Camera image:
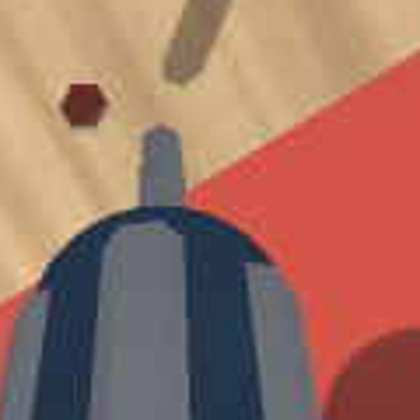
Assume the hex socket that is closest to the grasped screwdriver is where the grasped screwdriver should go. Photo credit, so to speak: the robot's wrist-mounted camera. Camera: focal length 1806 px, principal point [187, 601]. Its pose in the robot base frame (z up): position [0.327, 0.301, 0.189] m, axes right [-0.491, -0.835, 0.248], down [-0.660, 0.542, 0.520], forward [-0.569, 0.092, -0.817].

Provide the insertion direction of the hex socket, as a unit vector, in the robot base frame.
[0.00, 0.00, -1.00]
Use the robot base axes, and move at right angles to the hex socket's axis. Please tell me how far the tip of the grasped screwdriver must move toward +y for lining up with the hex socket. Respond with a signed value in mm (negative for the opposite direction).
4.2
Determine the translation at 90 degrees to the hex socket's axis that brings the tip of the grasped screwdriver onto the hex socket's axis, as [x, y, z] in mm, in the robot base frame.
[4.4, 4.2, 0.0]
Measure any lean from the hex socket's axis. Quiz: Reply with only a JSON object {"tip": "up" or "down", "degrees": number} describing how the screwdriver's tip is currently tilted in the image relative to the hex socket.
{"tip": "down", "degrees": 2}
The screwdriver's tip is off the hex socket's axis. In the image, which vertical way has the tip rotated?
Down
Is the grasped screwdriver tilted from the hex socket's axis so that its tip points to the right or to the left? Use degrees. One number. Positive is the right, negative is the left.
14
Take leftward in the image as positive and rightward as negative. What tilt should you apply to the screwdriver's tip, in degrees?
14°
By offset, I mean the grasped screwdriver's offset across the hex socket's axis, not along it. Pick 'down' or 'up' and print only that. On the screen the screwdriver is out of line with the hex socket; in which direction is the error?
down
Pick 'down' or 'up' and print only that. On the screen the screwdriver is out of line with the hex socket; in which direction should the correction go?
up
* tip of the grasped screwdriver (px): [161, 144]
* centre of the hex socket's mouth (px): [85, 106]
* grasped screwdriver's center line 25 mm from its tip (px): [161, 224]
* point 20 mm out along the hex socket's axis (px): [128, 168]
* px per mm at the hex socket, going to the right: 9.4
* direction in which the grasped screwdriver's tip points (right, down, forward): [-0.01, -0.50, 0.87]
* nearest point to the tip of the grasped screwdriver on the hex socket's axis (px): [104, 133]
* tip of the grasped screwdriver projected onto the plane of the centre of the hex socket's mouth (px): [140, 117]
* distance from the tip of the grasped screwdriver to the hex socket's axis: 6.1 mm
